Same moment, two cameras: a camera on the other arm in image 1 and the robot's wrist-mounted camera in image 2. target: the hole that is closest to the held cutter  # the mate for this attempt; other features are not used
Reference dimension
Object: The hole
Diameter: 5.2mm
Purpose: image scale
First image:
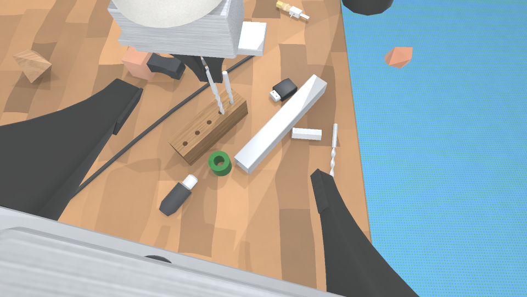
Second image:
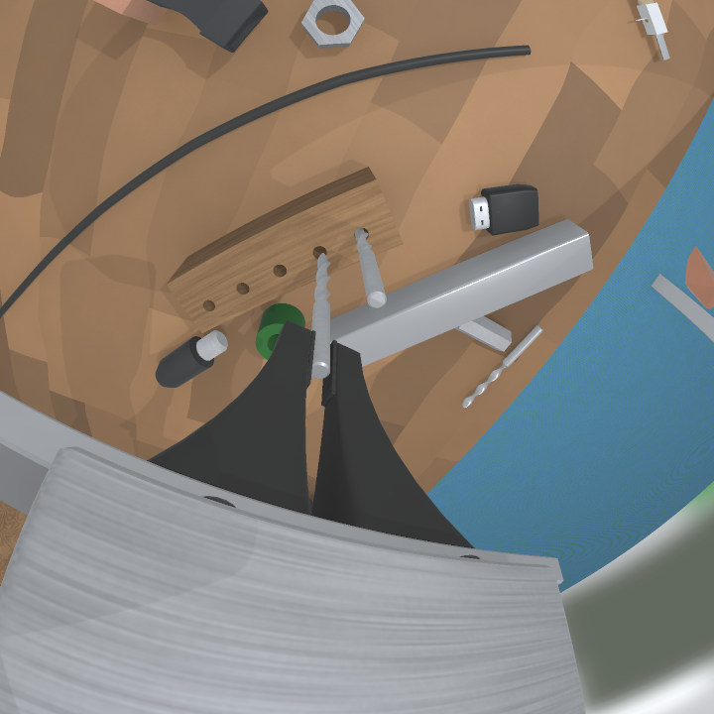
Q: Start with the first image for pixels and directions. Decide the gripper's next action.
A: Move the held cutter 2 mm to the left and 2 mm away from the viewer. Then guide it straight in.
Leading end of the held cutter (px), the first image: (222, 112)
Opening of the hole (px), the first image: (220, 112)
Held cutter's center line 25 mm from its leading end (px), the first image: (218, 99)
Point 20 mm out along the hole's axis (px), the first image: (217, 101)
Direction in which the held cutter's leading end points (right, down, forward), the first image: [0.04, 0.40, 0.92]
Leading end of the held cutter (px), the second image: (324, 258)
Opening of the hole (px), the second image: (319, 252)
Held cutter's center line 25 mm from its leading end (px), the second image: (322, 288)
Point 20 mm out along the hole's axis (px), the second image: (318, 275)
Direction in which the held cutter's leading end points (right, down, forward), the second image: [-0.06, -0.59, 0.81]
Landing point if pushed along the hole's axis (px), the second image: (324, 257)
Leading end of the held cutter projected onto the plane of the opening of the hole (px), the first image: (222, 113)
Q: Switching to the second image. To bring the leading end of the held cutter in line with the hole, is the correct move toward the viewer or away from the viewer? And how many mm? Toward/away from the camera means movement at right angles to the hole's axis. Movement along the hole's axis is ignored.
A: 2 mm toward
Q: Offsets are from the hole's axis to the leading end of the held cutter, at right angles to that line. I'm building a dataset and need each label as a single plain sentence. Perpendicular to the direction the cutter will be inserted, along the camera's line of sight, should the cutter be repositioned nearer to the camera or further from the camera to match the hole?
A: It should be repositioned nearer to the camera.
